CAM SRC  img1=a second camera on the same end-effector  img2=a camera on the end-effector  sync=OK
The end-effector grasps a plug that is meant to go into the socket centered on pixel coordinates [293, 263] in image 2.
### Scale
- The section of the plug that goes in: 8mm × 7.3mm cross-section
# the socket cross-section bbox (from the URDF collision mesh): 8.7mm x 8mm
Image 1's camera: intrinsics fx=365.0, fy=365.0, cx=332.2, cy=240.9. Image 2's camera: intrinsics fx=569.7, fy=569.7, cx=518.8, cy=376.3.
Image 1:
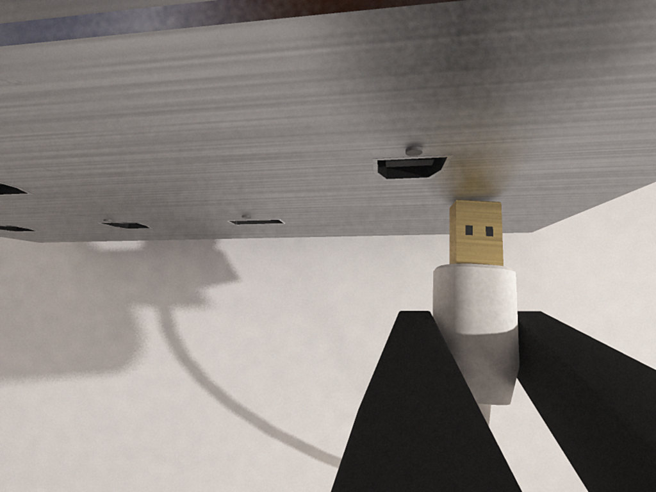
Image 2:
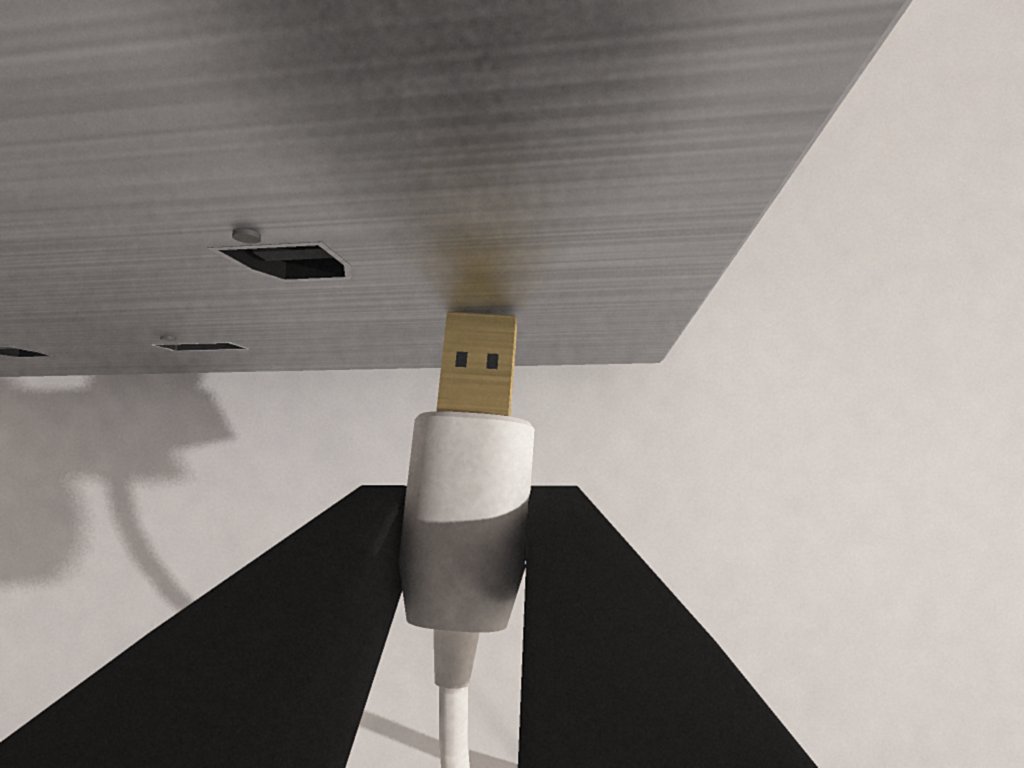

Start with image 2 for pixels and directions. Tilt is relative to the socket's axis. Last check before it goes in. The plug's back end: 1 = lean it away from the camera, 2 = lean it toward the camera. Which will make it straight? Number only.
1

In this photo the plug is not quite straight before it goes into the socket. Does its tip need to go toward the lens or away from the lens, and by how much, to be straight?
Toward the lens, 3.9°

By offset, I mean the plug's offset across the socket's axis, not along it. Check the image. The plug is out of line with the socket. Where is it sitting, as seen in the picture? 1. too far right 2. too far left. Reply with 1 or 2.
1

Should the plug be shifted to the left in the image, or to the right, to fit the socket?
It should be shifted to the left.

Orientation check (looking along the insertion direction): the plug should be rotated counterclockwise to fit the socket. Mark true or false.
True

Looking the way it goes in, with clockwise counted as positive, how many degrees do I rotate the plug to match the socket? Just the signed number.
-5.3

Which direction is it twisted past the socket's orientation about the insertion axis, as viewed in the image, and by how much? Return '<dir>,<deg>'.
clockwise,5.3

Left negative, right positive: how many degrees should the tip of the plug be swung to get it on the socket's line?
-5.0°

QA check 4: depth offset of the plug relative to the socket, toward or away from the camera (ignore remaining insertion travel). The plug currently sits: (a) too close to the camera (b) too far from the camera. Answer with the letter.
b
